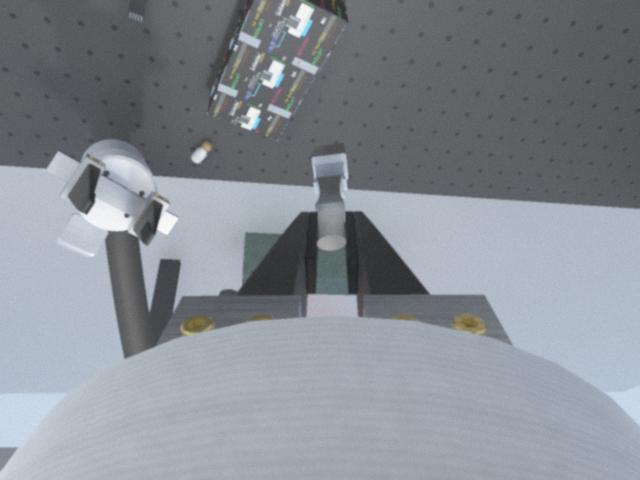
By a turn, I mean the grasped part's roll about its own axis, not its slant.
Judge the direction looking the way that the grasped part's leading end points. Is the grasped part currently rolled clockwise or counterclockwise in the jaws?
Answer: Counterclockwise
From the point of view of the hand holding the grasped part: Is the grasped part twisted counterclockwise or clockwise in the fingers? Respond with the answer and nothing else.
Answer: Counterclockwise
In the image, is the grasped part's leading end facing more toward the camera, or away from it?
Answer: Away
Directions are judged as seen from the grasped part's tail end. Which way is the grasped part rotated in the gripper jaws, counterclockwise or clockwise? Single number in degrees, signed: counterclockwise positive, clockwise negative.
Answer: 6
